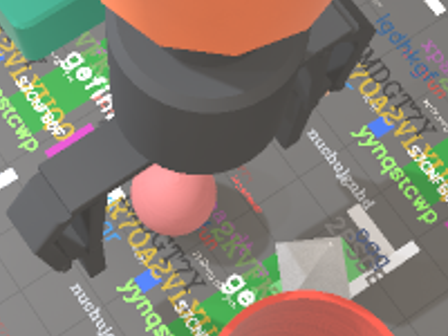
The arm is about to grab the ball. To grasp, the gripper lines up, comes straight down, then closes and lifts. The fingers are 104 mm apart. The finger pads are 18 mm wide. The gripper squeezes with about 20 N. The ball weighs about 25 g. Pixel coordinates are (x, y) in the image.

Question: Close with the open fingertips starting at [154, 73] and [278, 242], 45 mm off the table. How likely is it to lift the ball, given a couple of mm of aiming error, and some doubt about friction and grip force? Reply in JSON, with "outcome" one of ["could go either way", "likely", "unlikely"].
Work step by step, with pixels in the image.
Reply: Way in: clear.
Between the pads: nothing. They close 7 mm short of it.
Answer: {"outcome": "unlikely"}
